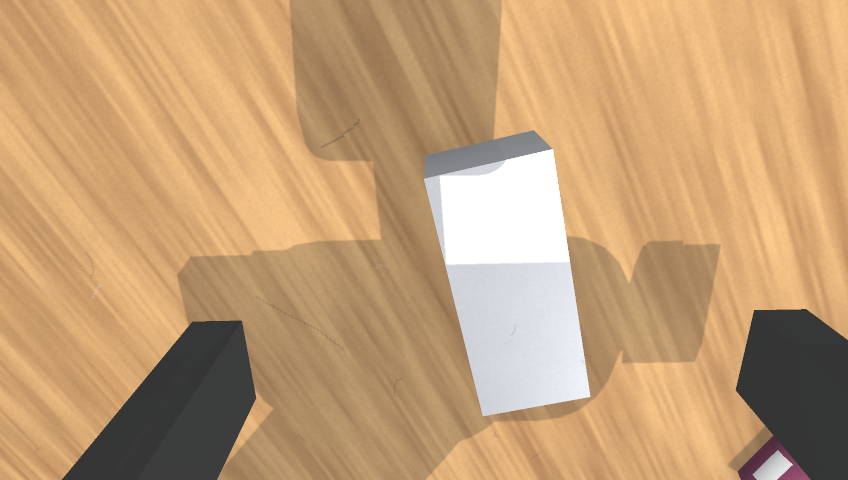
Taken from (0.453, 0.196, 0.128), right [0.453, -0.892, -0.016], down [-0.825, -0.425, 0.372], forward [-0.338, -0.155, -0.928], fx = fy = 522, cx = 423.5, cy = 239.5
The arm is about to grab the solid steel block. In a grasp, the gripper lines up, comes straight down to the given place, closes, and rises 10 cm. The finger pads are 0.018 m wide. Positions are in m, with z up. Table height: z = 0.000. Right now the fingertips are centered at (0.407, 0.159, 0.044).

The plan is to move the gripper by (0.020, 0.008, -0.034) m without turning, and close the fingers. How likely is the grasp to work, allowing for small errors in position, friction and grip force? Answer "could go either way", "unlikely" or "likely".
likely
